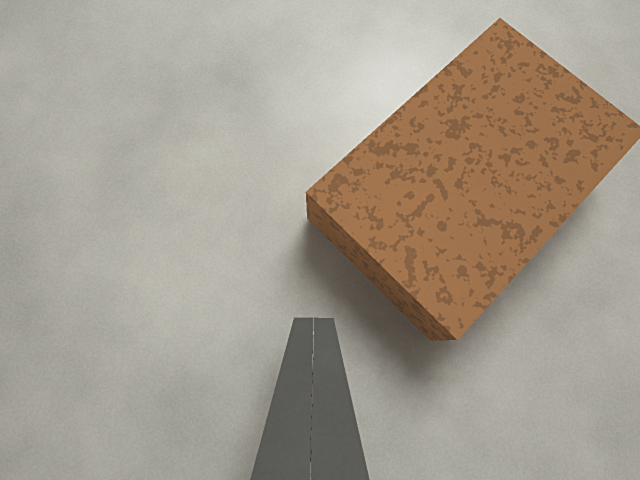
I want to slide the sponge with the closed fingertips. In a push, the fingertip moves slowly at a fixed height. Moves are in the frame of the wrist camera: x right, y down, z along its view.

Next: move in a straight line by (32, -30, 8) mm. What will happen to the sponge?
It slides along with almost no turn.
